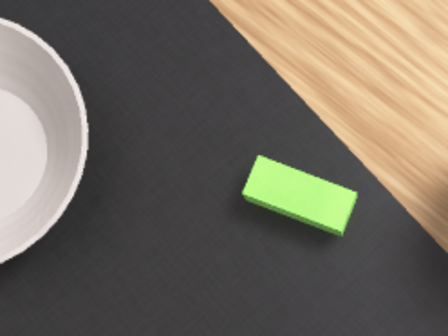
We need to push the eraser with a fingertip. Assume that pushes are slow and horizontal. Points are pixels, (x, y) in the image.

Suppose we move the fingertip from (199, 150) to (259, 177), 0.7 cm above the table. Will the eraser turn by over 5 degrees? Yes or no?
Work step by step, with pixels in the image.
In the image, it goes mostly right.
The center of mass is at (300, 196).
The push's line passes through the center of mass.
Pushing right, through the center of mass, slides it with almost no turn.
Answer: No
